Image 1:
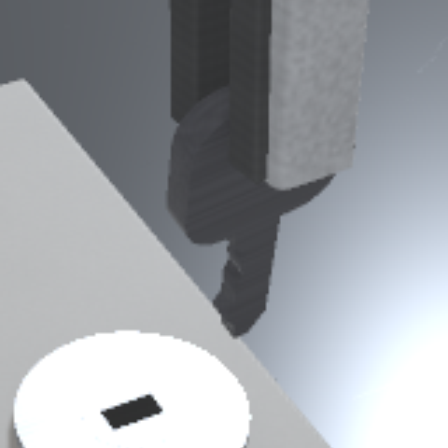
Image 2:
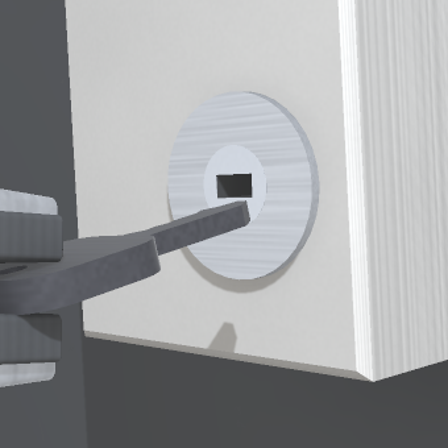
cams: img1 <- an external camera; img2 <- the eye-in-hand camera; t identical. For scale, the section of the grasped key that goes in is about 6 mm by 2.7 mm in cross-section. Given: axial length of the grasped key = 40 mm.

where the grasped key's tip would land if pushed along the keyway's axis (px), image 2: (298, 205)
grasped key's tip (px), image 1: (234, 327)
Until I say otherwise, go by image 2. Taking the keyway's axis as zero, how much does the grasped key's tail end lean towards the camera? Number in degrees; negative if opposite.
-5
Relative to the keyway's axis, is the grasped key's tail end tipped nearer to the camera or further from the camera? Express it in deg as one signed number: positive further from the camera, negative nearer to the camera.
5
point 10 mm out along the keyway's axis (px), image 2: (185, 189)
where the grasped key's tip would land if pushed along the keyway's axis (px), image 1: (228, 397)
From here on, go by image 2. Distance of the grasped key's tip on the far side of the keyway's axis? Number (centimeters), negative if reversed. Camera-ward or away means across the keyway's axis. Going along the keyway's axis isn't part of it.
-1.11
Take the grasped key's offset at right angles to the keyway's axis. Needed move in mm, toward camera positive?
-11.1 mm
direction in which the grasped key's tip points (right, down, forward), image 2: [0.82, -0.23, 0.53]
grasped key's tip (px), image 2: (243, 211)
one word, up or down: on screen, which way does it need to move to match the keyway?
up
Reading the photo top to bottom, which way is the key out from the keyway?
Toward the bottom
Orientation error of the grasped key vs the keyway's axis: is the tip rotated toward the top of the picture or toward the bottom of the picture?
up
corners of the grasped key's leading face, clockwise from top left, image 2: (236, 201), (246, 200), (250, 220), (240, 221)
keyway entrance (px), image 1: (132, 411)
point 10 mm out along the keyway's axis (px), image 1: (135, 349)
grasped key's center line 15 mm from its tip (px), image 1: (246, 243)
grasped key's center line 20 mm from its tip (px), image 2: (124, 250)
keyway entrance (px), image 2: (234, 186)
